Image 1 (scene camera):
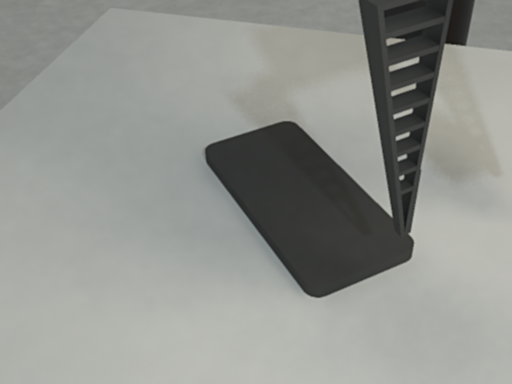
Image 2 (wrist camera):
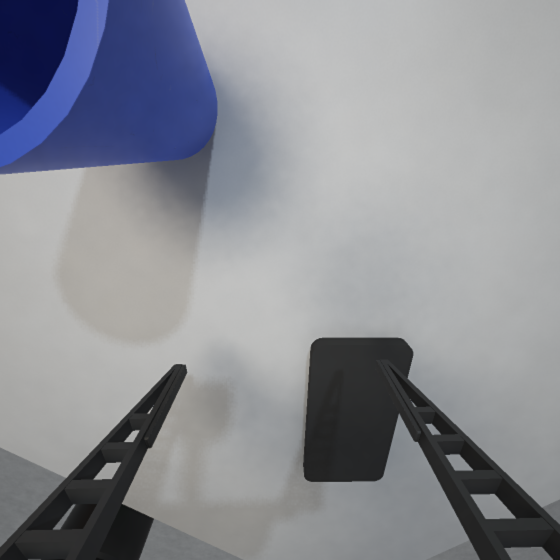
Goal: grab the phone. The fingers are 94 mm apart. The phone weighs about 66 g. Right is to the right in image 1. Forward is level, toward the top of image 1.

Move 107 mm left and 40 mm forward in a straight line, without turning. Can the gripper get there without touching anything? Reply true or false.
true
